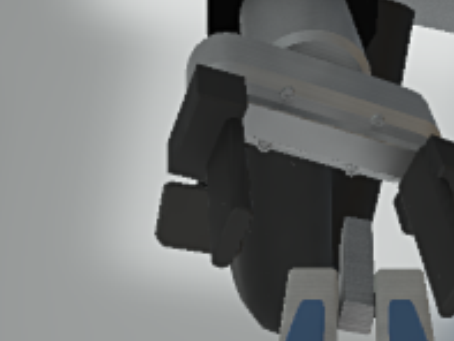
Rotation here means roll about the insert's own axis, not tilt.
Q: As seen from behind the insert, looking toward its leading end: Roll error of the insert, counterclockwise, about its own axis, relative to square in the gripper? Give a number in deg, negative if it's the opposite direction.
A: -11
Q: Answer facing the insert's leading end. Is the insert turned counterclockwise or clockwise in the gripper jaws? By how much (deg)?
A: Counterclockwise, 11°
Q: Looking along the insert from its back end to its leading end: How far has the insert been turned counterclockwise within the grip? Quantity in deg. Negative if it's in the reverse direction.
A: -11
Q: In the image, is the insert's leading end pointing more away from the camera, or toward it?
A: Away
